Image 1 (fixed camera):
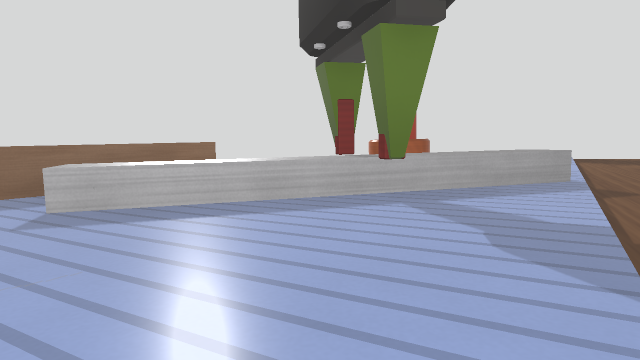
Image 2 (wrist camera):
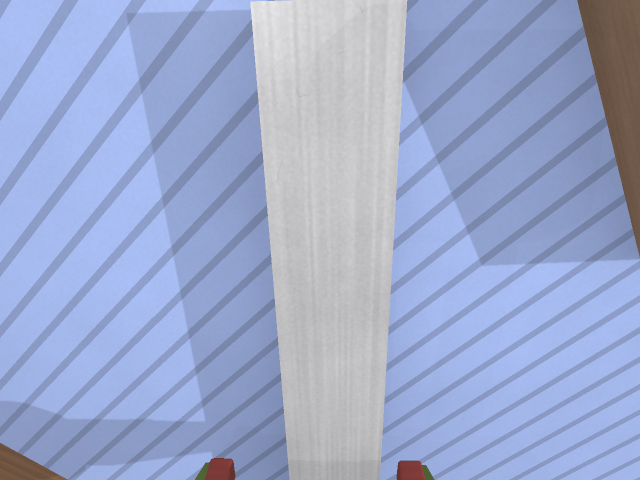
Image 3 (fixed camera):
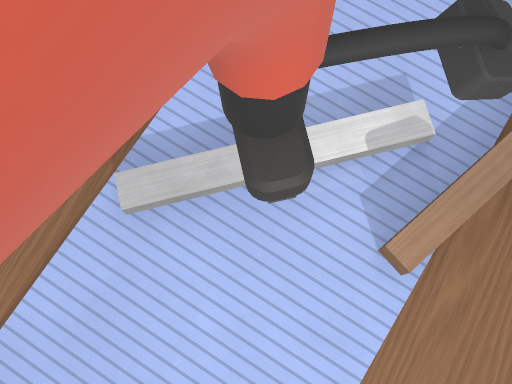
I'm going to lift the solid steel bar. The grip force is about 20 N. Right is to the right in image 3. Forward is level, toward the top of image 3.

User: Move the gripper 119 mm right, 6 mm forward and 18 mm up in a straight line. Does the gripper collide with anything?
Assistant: No
